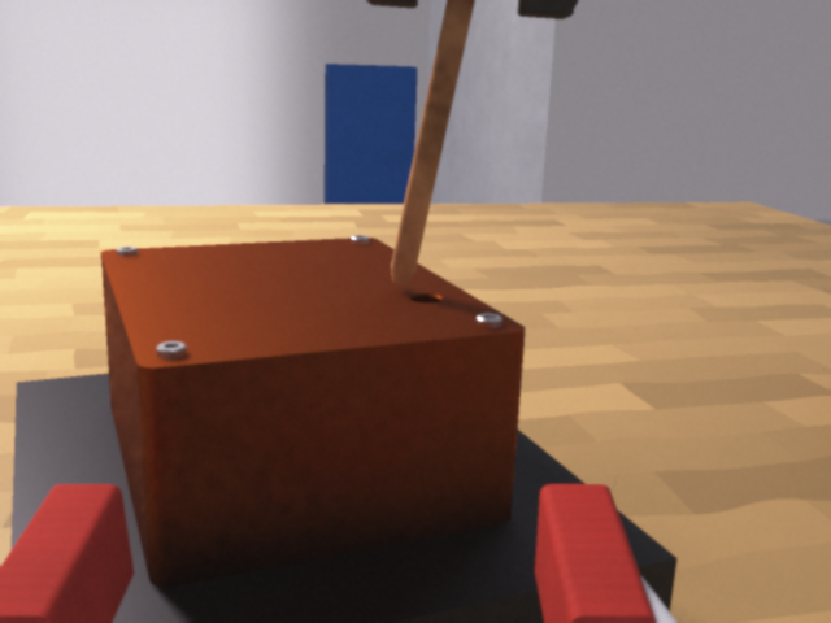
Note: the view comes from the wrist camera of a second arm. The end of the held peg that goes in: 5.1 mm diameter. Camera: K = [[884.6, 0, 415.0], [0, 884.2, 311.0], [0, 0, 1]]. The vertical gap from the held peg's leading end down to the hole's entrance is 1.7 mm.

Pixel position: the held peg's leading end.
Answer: [400, 282]

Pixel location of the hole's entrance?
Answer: [425, 298]

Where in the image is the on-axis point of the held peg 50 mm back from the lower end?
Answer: [455, 25]

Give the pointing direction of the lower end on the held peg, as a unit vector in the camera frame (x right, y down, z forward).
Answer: [-0.21, 0.93, 0.29]

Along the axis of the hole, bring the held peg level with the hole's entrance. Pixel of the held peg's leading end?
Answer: [400, 290]

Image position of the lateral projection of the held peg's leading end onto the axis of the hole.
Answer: [426, 289]

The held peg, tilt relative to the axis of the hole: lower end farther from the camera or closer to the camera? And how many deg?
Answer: Farther, 0.4 deg

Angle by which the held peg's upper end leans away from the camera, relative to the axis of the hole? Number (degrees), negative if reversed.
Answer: -0.4

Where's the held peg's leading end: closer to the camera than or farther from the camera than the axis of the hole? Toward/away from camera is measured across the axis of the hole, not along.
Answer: Farther
